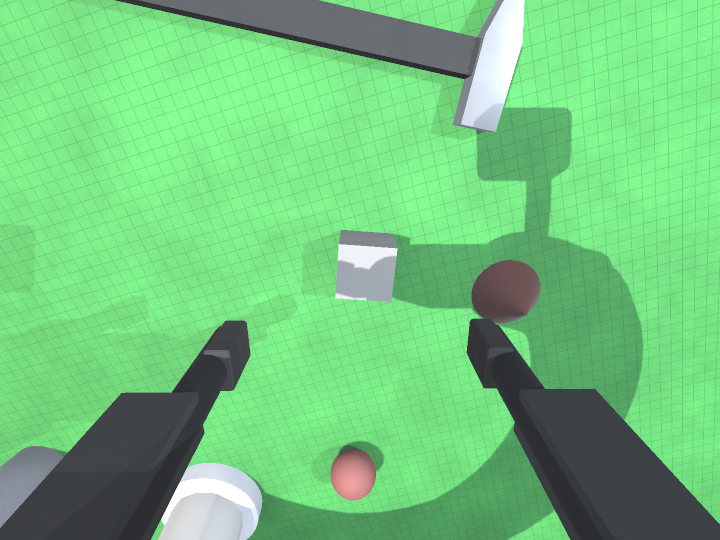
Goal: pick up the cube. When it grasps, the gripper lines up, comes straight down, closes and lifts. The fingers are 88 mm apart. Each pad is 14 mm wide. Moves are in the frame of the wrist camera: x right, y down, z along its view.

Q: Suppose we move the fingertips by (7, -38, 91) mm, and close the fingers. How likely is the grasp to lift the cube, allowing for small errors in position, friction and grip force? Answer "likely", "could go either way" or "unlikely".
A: could go either way
